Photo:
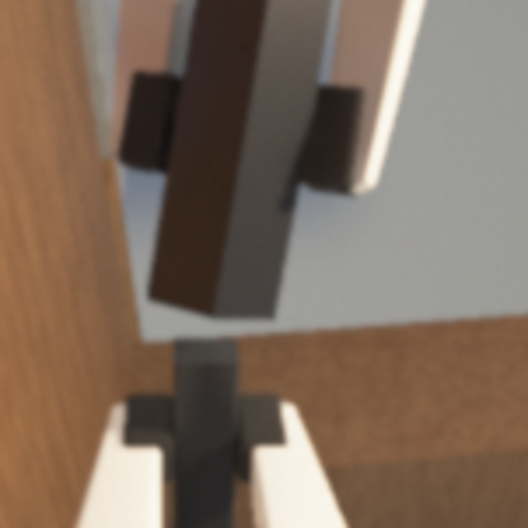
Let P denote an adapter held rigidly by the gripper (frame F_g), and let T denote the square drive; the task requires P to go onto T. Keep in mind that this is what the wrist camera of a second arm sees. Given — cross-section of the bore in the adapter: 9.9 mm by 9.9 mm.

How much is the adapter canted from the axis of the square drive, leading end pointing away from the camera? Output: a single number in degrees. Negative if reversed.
-9

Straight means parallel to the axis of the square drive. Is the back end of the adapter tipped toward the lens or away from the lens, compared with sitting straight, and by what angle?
Away from the lens, 9°
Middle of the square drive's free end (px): [205, 349]
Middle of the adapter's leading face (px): [208, 303]
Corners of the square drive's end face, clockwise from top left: [173, 337], [235, 337], [239, 362], [173, 363]
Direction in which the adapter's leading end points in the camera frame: [-0.16, 0.96, 0.21]
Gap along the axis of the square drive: 6.8 mm
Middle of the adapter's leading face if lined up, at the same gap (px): [206, 306]
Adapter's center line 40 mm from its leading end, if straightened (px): [211, 26]
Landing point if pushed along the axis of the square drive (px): [208, 346]
